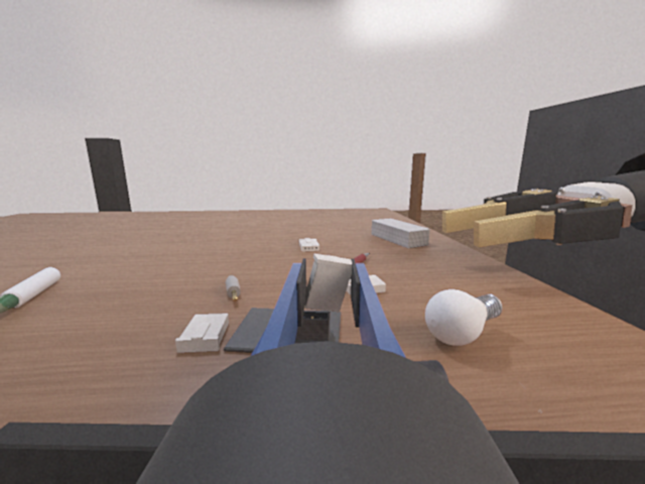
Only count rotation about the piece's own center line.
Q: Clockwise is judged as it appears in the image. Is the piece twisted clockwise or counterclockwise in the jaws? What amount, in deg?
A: counterclockwise, 18°

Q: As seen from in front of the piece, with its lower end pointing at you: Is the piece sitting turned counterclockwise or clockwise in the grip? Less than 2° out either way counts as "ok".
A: clockwise

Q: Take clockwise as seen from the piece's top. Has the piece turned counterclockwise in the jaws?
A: yes

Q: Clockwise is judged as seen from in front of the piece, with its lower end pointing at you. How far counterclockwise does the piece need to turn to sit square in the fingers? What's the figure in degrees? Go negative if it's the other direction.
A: +18

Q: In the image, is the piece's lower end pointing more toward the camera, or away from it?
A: away
